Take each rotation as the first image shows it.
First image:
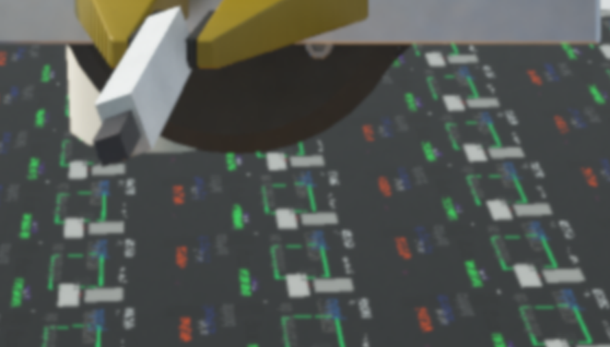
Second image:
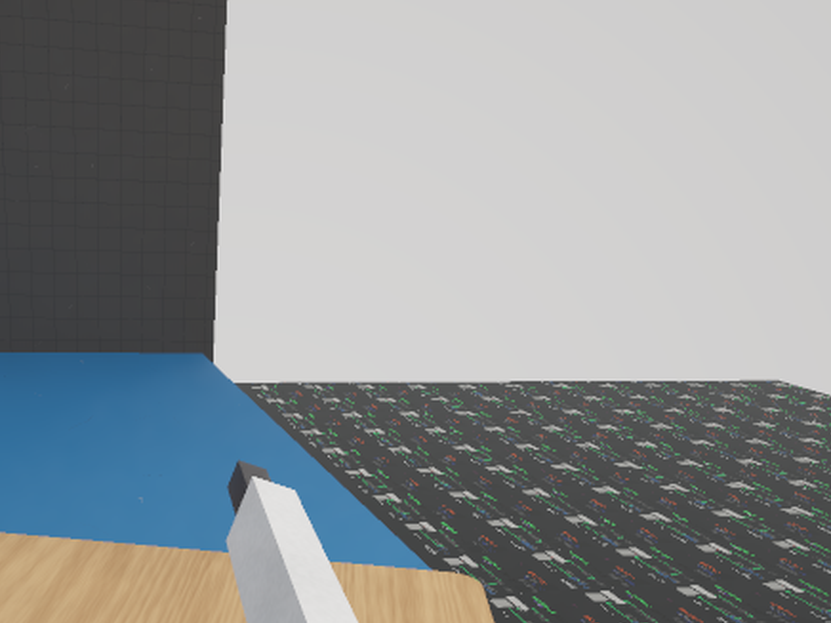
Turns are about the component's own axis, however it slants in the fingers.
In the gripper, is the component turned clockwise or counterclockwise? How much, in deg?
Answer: Counterclockwise, 18 degrees
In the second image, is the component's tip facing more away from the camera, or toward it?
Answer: Away
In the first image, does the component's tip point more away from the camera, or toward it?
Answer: Toward
